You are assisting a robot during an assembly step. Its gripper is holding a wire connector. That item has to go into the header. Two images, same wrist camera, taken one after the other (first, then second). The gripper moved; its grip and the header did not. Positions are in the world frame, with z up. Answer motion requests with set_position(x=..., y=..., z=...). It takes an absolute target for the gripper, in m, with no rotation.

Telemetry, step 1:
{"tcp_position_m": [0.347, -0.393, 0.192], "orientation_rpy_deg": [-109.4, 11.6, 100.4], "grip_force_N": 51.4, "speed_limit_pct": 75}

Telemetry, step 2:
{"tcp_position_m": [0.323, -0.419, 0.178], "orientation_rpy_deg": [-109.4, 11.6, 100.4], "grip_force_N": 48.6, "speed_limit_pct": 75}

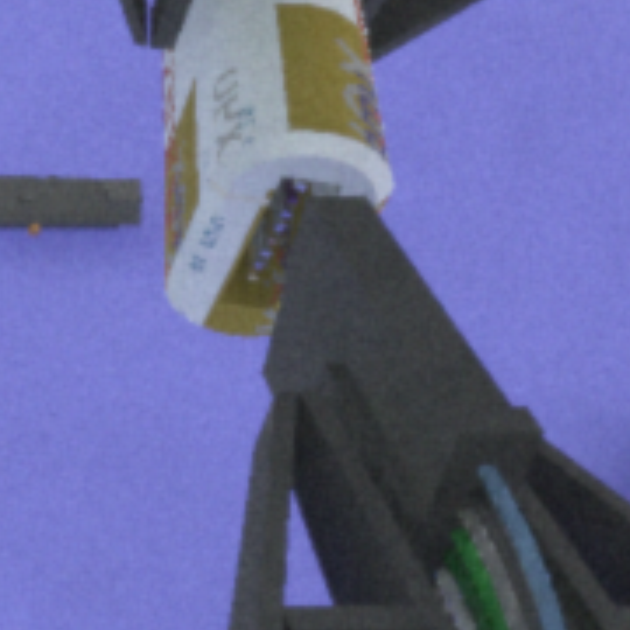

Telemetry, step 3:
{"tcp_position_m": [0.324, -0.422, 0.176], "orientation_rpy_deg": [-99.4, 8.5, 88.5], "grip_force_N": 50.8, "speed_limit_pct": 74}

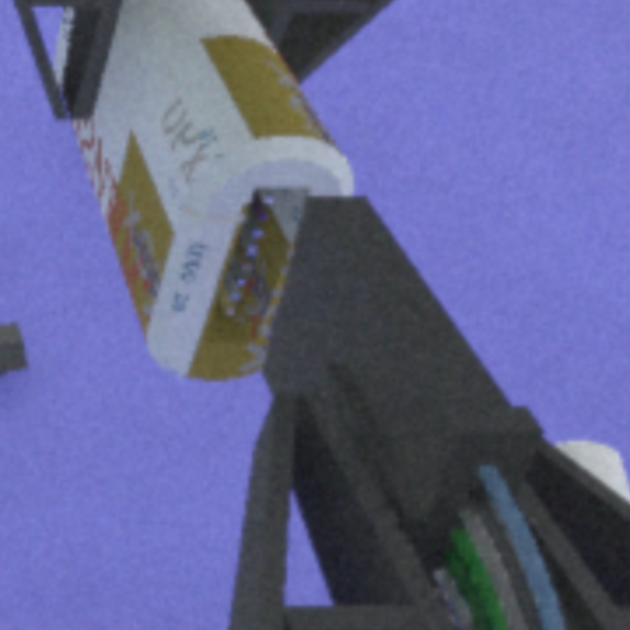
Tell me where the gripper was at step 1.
[0.347, -0.393, 0.192]
